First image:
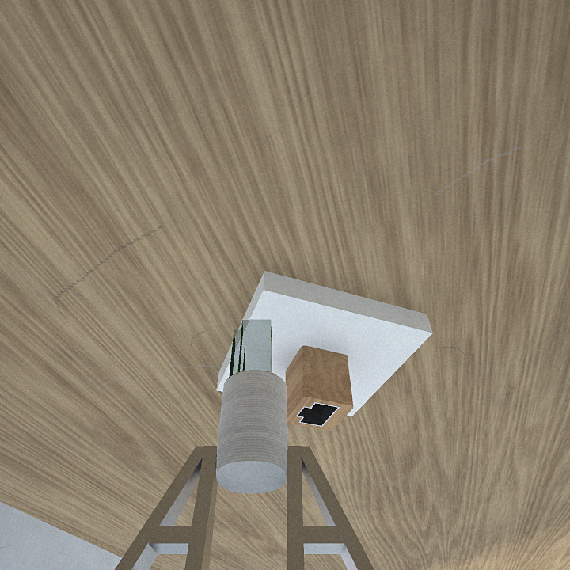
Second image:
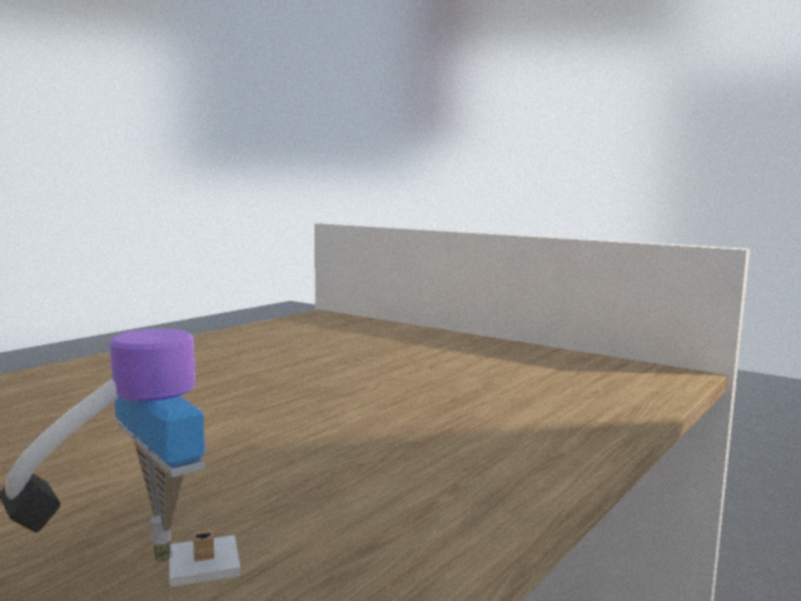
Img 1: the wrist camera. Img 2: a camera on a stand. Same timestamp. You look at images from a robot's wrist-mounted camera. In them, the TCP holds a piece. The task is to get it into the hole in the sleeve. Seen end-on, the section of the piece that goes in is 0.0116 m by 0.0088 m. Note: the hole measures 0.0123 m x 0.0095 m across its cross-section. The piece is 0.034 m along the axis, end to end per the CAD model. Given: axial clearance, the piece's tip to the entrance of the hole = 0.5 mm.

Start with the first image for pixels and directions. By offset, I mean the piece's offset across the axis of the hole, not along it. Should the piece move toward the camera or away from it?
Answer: away

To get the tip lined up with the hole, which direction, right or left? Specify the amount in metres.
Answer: Right, 0.0161 m

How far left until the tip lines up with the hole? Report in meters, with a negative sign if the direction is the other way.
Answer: -0.0161

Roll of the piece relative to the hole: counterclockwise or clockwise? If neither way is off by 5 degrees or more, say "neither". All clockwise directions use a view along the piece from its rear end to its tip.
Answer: Counterclockwise

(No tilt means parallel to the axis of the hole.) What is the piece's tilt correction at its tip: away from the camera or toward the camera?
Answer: The tip needs 3° toward the camera.

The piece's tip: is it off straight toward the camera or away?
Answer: Away, by 3°.
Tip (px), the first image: [257, 335]
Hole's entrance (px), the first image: [318, 414]
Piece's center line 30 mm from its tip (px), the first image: [252, 457]
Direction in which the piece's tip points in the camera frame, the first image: [-0.02, -0.66, 0.75]
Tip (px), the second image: [164, 558]
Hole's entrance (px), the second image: [203, 535]
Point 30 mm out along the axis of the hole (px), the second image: [201, 502]
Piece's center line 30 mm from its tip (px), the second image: [159, 523]
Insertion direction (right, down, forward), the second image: [-0.01, 0.98, 0.18]
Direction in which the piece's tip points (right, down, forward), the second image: [0.04, 0.98, 0.20]
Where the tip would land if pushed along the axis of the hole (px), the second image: [164, 558]
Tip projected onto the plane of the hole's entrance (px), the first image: [258, 334]

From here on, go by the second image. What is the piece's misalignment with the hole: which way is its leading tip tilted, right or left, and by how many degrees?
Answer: Right, 3 degrees
